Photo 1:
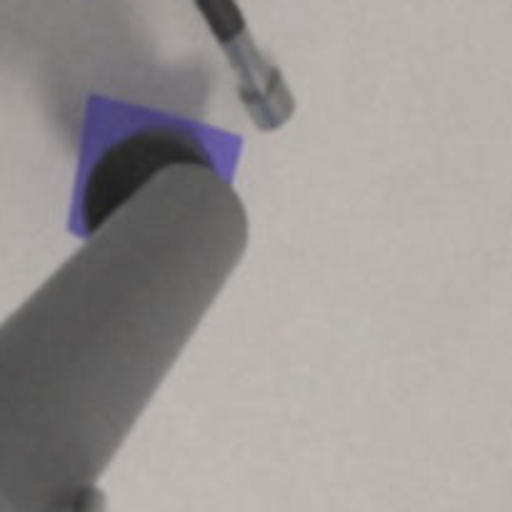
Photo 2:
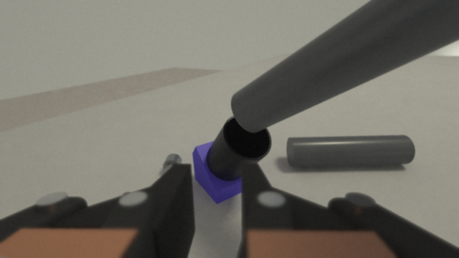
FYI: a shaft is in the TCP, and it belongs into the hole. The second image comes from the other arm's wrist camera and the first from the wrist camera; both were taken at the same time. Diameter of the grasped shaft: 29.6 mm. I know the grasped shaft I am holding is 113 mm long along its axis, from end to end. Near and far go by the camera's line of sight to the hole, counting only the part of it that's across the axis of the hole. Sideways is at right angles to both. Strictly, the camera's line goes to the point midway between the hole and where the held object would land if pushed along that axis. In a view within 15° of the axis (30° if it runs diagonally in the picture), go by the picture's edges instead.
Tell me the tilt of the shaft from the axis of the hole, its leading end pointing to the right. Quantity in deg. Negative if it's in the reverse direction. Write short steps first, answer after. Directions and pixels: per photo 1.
Leading end at (190, 227)
50 mm back along its center line: (113, 322)
If it were straight, that would be at (183, 268)
The difference has a component of 72.4 px to the left
At about 5.1 px/mm, that's 72.4 / 5.1 = 14.2 mm
Its tail end leans asin(14.2 / 50) = 16° that way, so its leading end points to the right
Final answer: 16
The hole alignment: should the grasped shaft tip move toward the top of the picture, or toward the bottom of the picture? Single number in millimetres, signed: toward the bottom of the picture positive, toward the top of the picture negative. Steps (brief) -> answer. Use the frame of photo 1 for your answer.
Leading end at (190, 227), hole at (150, 212)
Gap along the axis ≈ 14.9 mm
Pushed straight in, it lands at (192, 218)
Its miss has a component of 5.6 px toward the bottom of the picture
Scale that way ≈ 4.05 px/mm
Offset = 5.6 / 4.05 = 1.4 mm
Final answer: -1.4
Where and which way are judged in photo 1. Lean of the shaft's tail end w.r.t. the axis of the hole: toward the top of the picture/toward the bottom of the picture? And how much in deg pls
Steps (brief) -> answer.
Leading end at (190, 227)
50 mm back along its center line: (113, 322)
If it were straight, that would be at (183, 268)
The difference has a component of 58.4 px toward the bottom of the picture
At about 5.18 px/mm, that's 58.4 / 5.18 = 11.3 mm
Its tail end leans asin(11.3 / 50) = 13° that way, so its leading end points toward the top of the picture
Final answer: down, 13 degrees
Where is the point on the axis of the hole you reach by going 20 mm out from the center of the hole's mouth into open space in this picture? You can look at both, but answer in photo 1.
(144, 224)
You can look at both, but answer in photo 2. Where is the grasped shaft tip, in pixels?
(247, 111)
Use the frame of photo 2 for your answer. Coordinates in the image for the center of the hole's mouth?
(248, 135)
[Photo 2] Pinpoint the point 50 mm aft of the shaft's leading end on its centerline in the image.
(317, 72)
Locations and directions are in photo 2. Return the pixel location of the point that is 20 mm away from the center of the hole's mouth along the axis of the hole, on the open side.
(261, 120)
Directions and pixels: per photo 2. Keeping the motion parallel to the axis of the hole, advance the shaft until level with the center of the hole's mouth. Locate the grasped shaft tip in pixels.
(239, 123)
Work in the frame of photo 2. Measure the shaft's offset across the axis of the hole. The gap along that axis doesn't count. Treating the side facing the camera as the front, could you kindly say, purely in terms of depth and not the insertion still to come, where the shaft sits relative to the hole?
Behind it
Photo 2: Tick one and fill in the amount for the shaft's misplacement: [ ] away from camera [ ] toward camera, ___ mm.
Away from camera, 4.1 mm
